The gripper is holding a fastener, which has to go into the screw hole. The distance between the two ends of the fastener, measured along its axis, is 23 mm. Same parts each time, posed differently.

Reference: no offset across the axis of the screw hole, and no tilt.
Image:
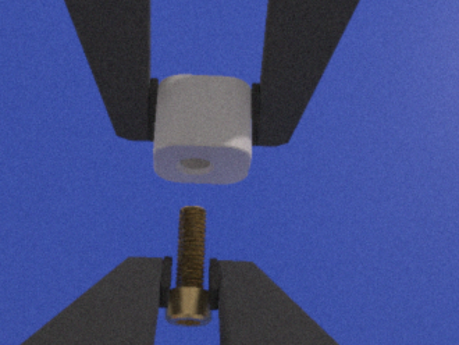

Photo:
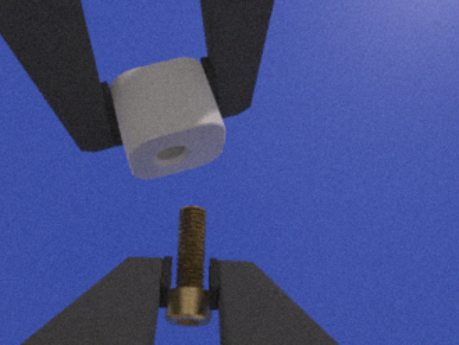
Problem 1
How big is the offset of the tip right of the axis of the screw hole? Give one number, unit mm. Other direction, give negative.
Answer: +1
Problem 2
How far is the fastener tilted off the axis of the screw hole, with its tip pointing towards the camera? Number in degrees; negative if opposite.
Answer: -2.1
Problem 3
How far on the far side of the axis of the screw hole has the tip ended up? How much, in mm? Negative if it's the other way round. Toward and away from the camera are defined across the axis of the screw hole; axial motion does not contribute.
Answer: +4
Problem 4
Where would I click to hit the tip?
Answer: [192, 210]
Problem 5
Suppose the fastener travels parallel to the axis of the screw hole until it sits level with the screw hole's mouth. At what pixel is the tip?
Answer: [177, 162]

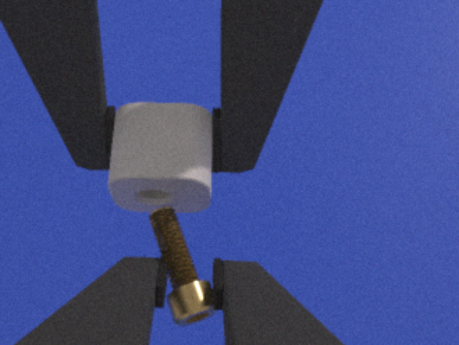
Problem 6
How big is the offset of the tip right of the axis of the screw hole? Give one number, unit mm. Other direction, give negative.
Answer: +2
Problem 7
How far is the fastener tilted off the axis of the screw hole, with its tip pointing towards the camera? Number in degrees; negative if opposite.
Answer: -3.4
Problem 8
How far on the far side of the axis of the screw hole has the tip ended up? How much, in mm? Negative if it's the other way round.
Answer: +2
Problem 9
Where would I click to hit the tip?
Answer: [161, 212]
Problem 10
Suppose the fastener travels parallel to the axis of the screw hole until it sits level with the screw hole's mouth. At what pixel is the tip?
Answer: [162, 200]

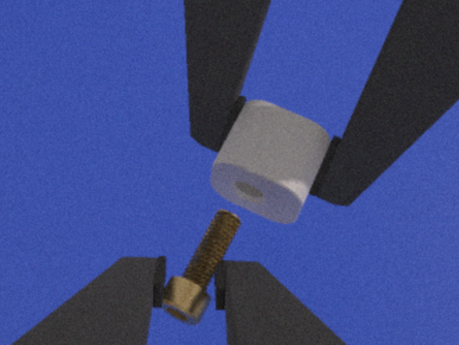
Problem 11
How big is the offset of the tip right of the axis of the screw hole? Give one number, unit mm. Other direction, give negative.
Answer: -1
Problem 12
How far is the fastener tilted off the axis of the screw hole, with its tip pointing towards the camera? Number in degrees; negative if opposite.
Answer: -1.9
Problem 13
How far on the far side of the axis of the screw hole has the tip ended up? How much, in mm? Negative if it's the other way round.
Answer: -2
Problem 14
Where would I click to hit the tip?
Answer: [229, 217]
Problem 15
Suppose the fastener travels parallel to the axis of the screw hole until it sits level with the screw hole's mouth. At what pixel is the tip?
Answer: [244, 187]

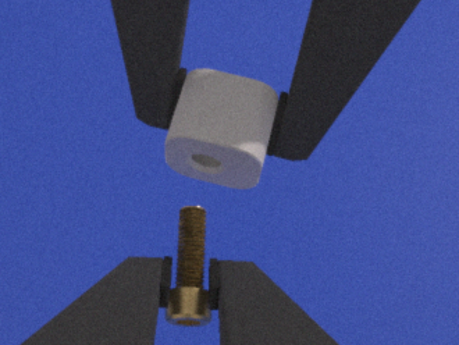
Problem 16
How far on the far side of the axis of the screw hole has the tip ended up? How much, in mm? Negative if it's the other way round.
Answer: +3
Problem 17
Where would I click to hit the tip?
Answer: [192, 210]
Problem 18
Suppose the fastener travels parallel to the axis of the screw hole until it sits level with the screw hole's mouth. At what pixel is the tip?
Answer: [204, 170]

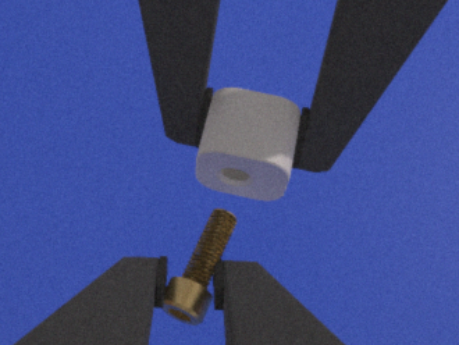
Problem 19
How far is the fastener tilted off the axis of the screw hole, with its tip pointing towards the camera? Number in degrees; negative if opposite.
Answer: -2.0
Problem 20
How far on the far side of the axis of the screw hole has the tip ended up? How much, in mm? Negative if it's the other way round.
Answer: -4
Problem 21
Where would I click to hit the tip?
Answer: [225, 215]
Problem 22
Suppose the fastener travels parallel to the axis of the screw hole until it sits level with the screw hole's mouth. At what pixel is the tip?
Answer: [235, 169]

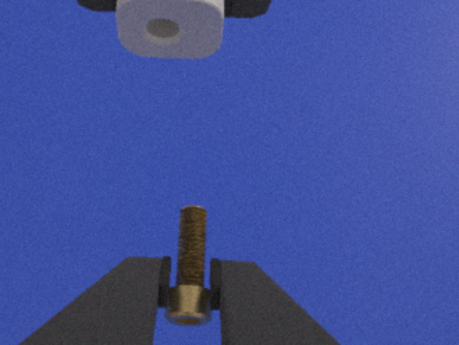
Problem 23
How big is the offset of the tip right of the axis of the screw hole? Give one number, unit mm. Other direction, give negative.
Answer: +9
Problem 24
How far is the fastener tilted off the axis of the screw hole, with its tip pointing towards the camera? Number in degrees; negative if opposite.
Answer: -2.0
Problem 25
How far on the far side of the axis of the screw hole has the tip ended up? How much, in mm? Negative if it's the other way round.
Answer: +24
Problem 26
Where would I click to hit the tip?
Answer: [193, 210]
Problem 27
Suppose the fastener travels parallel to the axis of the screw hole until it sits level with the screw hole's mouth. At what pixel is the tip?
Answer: [198, 96]

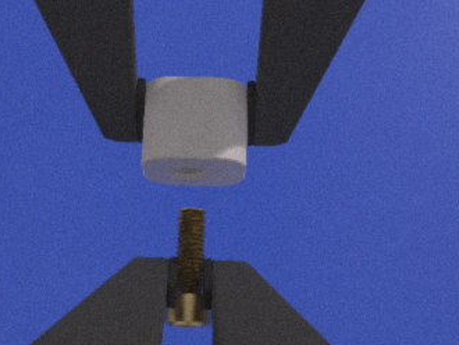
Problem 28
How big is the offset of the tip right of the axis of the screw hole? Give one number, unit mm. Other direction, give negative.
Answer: +1
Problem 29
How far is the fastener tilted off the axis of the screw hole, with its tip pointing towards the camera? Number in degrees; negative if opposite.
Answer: 0.0
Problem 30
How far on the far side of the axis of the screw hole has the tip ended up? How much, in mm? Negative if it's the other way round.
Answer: +5
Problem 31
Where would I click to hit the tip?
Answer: [192, 210]
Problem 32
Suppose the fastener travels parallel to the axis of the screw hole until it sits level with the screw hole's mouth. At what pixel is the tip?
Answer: [193, 179]
